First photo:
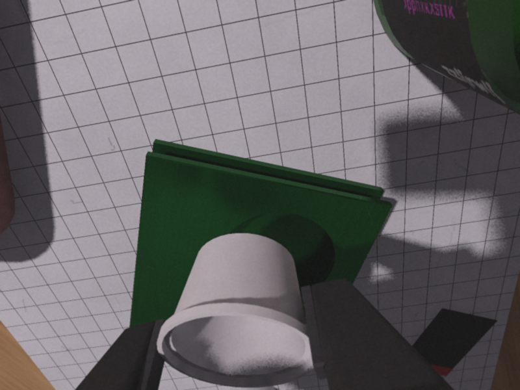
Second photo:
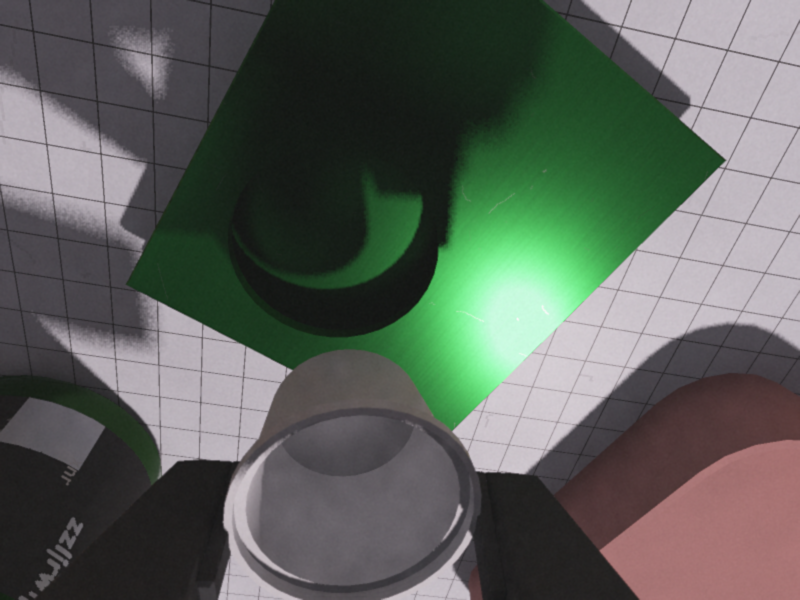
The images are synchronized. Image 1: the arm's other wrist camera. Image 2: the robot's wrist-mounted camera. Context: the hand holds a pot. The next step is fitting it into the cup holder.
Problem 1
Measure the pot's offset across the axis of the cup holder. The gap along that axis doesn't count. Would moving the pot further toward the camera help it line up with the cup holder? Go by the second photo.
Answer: Yes
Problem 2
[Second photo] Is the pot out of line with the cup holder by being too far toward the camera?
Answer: No
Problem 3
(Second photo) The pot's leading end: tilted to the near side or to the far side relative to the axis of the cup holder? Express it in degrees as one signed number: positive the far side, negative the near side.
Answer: 9
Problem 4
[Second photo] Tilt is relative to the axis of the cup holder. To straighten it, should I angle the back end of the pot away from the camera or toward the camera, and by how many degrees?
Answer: Away from the camera, 9 degrees
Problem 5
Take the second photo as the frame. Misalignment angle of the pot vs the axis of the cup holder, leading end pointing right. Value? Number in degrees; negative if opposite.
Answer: -6
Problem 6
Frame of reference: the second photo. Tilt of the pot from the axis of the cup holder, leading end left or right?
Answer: Left
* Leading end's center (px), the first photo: x=245, y=266
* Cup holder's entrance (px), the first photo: x=277, y=260
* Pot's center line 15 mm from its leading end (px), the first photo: x=240, y=319
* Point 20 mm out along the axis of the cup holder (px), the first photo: x=281, y=306
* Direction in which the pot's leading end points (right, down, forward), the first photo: [0.06, -0.65, 0.75]
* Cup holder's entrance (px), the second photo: x=333, y=251
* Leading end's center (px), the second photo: x=346, y=416
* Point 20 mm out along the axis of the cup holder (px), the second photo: x=323, y=307
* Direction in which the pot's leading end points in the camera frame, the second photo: [-0.13, -0.37, 0.92]
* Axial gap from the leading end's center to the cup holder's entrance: 22.5 mm
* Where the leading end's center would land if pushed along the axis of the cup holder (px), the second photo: x=353, y=340
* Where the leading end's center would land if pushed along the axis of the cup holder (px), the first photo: x=246, y=217
